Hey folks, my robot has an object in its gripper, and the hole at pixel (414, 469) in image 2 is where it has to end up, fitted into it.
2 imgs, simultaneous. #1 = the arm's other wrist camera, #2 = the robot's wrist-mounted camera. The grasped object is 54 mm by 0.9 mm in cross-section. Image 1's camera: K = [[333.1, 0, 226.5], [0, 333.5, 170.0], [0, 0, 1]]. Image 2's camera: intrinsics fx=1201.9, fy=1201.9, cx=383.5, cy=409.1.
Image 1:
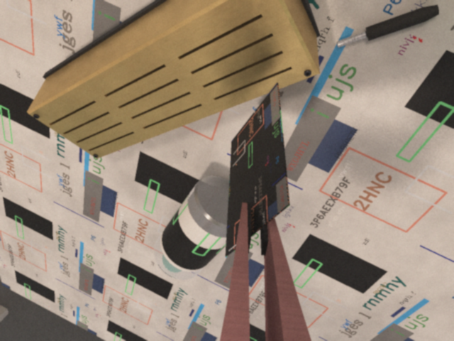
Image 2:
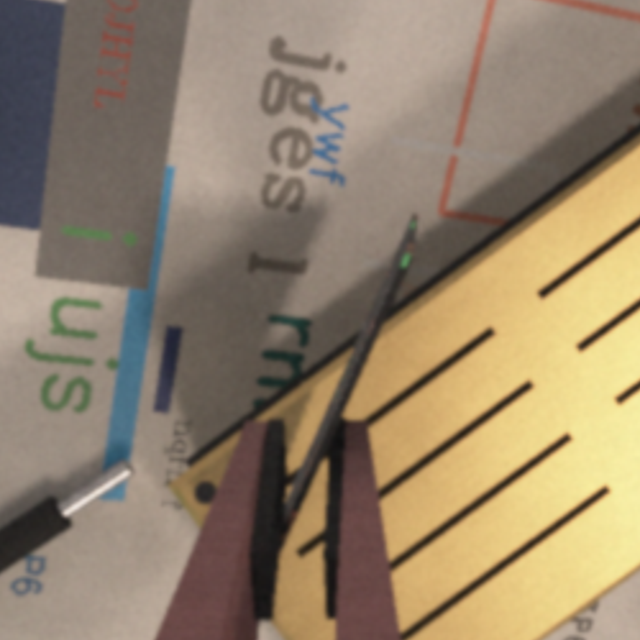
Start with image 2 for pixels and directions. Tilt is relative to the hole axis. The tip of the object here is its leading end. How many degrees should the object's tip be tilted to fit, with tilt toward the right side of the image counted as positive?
-2°
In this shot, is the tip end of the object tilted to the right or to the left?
It's tilted to the right.
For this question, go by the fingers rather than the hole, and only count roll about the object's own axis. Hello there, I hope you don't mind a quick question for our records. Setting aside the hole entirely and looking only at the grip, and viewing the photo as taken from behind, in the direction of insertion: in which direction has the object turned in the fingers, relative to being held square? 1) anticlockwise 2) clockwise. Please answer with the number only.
2
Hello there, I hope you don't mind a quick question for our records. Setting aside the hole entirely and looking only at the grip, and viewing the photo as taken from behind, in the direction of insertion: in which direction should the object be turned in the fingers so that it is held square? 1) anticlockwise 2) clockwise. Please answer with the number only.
1
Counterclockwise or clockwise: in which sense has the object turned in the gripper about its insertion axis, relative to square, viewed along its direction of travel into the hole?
Clockwise
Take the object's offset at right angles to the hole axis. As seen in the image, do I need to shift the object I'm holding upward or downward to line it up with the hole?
downward
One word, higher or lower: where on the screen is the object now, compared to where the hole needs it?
higher
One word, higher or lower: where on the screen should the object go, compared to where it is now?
lower
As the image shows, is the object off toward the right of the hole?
No
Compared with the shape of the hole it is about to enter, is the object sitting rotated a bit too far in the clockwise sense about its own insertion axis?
No
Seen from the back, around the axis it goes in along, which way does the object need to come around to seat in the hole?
Clockwise
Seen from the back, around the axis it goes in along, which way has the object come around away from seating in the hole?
Counterclockwise
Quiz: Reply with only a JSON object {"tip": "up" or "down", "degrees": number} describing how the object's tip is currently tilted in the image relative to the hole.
{"tip": "up", "degrees": 8}
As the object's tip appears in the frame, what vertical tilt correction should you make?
Tip tilted down
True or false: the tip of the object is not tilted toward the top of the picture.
False
